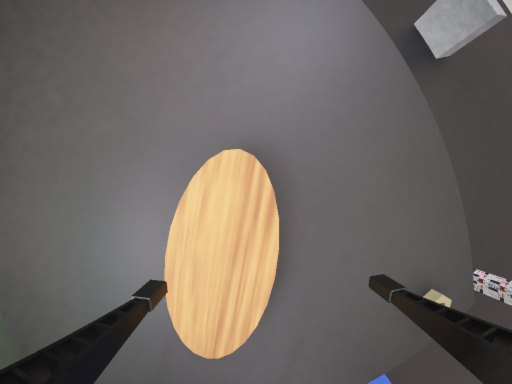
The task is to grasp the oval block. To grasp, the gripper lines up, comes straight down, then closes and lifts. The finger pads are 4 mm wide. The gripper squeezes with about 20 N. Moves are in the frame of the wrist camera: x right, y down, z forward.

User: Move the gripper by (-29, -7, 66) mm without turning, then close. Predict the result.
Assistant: It's held firmly, and lifts cleanly.

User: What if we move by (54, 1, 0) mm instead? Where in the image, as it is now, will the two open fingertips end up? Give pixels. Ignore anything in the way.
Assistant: (270, 293) and (437, 271)

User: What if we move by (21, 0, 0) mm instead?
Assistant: (206, 290) and (399, 277)

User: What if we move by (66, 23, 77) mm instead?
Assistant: (278, 279) and (390, 268)

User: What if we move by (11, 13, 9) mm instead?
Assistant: (193, 302) and (375, 293)

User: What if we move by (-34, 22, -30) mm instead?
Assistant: (92, 336) and (319, 355)

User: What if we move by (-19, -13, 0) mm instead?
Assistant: (134, 260) and (339, 261)

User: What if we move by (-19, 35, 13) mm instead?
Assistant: (153, 324) and (325, 326)
